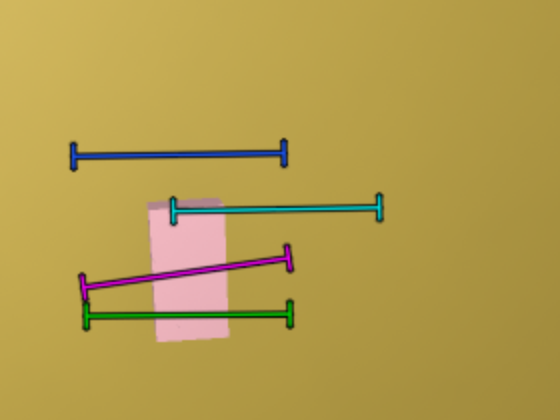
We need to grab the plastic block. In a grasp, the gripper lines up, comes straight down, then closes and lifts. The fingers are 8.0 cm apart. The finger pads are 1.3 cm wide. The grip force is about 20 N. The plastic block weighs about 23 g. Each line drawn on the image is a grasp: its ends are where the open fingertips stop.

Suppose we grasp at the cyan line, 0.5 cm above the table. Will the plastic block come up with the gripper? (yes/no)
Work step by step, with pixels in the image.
Open fingertips: (173, 211) and (379, 207)
Way in: a finger hits the plastic block at (153, 209).
Answer: no
